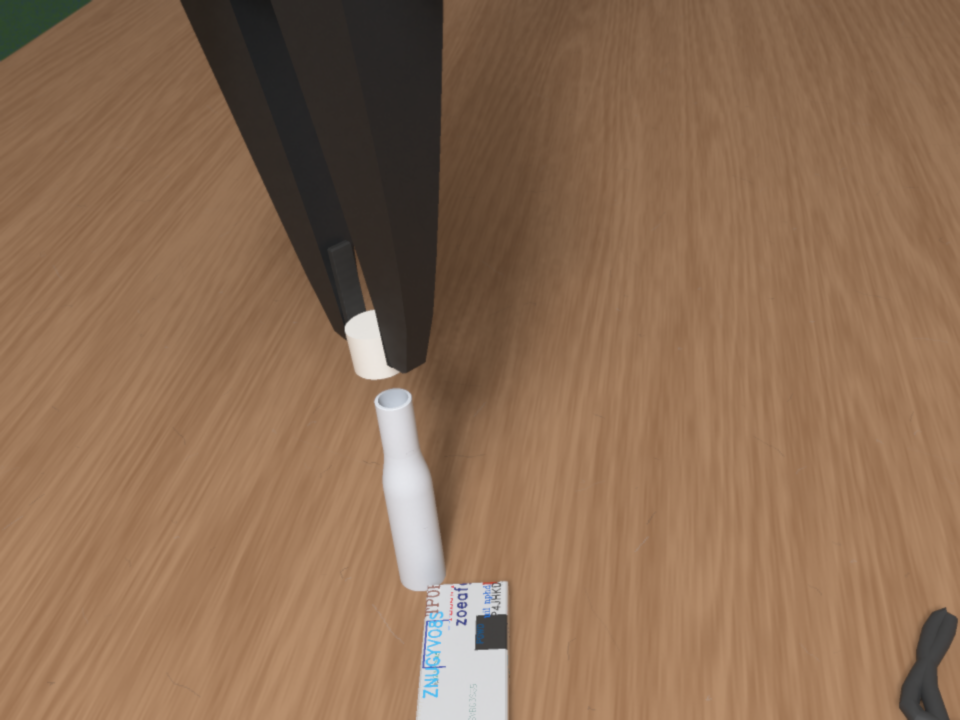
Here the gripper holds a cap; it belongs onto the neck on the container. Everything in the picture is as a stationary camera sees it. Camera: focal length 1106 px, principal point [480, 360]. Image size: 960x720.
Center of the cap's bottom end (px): [381, 364]
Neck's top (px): [393, 398]
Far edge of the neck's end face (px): [391, 388]
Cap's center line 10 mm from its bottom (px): [374, 333]
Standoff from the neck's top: 11.7 mm
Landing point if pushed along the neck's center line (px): [388, 399]
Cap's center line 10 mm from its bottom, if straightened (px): [376, 333]
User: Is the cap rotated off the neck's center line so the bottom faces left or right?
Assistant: Right
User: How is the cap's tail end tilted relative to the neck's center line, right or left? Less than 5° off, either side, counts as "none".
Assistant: none
